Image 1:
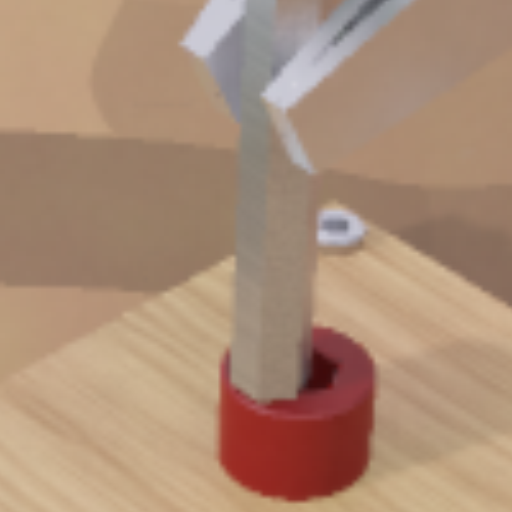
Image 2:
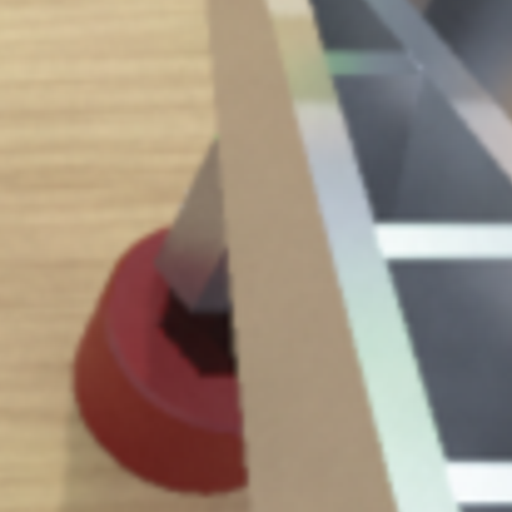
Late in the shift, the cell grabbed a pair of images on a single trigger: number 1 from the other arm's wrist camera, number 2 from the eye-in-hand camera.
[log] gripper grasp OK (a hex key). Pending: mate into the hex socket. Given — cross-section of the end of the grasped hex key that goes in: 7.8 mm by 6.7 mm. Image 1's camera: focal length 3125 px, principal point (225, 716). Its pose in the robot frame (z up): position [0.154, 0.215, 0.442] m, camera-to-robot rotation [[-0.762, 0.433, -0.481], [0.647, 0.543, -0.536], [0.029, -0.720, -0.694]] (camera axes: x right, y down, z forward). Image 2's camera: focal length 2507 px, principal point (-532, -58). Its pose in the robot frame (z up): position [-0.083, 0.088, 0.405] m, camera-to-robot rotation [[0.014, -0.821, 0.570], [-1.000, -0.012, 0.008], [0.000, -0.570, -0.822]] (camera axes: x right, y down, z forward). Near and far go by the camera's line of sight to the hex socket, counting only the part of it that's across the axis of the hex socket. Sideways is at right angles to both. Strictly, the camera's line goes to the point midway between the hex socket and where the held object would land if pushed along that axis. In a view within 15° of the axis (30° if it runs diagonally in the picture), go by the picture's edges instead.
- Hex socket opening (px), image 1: (298, 367)
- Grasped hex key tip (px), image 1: (269, 382)
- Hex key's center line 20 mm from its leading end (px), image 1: (278, 207)
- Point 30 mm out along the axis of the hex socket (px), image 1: (313, 99)
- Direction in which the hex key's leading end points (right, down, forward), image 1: [-0.03, 0.72, 0.69]
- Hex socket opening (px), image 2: (222, 321)
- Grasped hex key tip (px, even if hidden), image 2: (211, 267)
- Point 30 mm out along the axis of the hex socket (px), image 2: (359, 75)
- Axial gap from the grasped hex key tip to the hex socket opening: 0.2 mm
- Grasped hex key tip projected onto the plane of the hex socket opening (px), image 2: (210, 268)
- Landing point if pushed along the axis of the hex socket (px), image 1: (269, 383)
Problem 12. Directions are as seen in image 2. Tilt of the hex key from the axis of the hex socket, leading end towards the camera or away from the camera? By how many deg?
0°
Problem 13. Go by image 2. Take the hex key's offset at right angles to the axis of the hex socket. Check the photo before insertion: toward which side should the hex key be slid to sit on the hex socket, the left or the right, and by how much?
The right, 2.2 mm
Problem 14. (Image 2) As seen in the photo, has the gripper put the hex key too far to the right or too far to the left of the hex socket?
It has put it too far to the left.
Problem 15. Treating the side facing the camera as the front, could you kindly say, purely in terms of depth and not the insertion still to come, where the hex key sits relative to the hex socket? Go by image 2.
Behind it
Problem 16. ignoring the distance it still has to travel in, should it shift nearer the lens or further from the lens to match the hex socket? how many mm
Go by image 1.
further from the lens, 2.7 mm
